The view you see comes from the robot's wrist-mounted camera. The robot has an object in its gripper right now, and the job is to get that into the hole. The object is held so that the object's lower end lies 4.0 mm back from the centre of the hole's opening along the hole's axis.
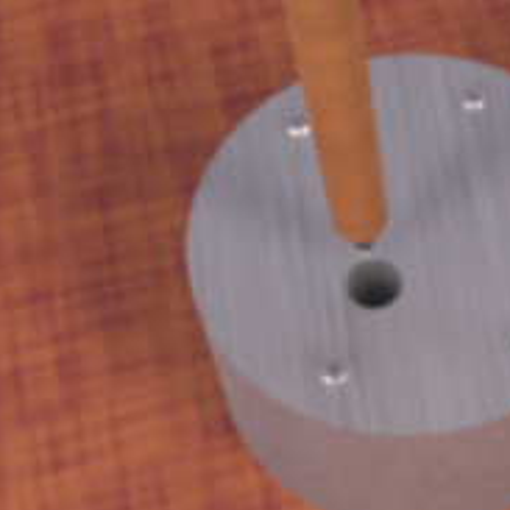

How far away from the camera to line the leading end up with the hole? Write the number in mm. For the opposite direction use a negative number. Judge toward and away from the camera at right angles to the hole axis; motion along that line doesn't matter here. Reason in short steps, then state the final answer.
Leading end at [366, 253], hole at [373, 283]
Gap along the axis ≈ 4.0 mm
Pushed straight in, it lands at [367, 267]
Its miss has a component of 17.1 px away from the camera
Scale that way ≈ 5.83 px/mm
Offset = 17.1 / 5.83 = 2.9 mm
So: -2.9
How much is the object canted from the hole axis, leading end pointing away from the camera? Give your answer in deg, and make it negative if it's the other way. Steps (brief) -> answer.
Leading end at [366, 253]
50 mm back along its center line: [336, 87]
If it were straight, that would be at [342, 37]
The difference has a component of 46.1 px toward the camera
At about 6.64 px/mm, that's 46.1 / 6.64 = 6.9 mm
Its back end leans asin(6.9 / 50) = 8° that way, so its leading end points away from the camera
So: +8
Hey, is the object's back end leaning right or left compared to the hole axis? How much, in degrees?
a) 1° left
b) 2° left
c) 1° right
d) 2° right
b
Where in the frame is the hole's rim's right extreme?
[402, 280]
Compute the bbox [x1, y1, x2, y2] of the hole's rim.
[345, 259, 402, 309]
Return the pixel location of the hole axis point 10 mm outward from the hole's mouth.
[370, 249]
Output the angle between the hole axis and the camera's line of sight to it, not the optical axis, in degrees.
30°
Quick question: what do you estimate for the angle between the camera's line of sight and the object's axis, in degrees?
23°
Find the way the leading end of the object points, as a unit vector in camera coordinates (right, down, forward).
[0.05, 0.46, 0.88]
